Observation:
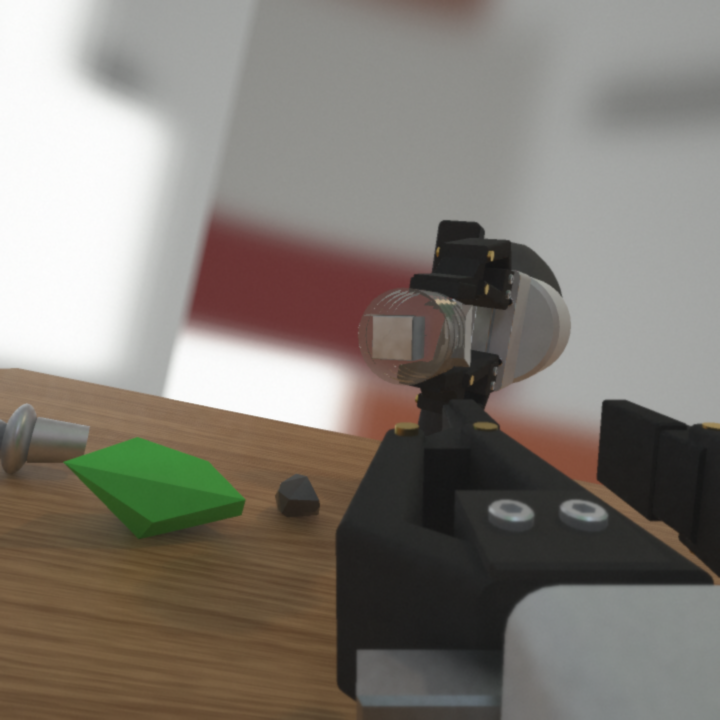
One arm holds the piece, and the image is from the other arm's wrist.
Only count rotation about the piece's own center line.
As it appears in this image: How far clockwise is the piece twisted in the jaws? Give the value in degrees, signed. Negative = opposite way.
-7.0
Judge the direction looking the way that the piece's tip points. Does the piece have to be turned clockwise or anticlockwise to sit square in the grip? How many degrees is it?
Anticlockwise, 7.0 degrees
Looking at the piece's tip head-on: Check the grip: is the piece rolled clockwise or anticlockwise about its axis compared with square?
Anticlockwise
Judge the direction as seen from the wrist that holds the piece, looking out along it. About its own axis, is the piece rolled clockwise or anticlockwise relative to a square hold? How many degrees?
Clockwise, 7.0 degrees
